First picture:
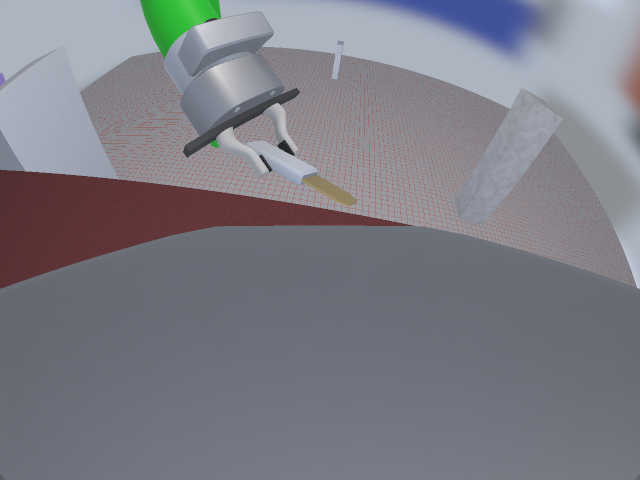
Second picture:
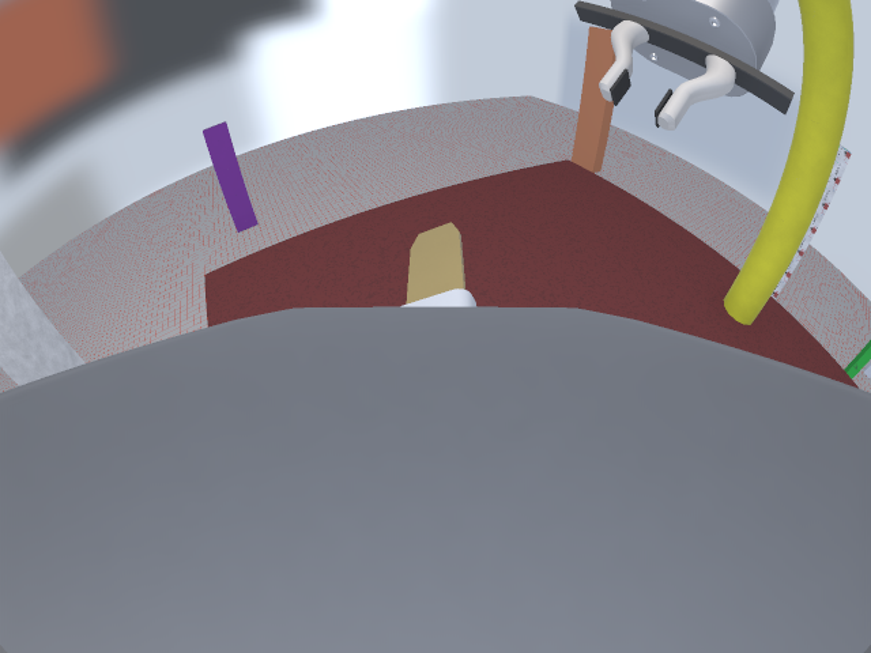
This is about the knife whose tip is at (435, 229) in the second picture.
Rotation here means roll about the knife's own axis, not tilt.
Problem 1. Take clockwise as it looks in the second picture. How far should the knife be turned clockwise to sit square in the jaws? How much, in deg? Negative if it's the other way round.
24.4
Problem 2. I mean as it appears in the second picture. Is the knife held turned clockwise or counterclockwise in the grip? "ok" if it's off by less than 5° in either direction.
counterclockwise
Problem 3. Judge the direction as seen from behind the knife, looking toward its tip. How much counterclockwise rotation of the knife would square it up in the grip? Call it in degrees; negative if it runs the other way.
-24.4
